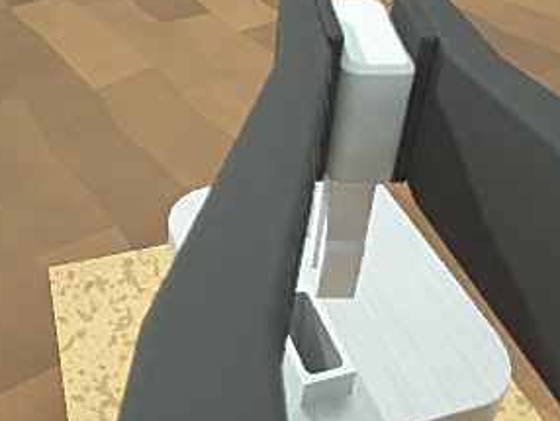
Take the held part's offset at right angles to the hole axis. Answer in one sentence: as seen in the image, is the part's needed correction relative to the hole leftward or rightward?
Its needed correction is leftward.

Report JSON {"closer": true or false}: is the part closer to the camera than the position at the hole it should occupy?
{"closer": true}

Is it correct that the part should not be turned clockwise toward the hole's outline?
Yes

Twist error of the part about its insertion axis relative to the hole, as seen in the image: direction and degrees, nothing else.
clockwise 16°

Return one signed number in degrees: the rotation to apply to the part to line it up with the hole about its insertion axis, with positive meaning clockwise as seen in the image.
-16
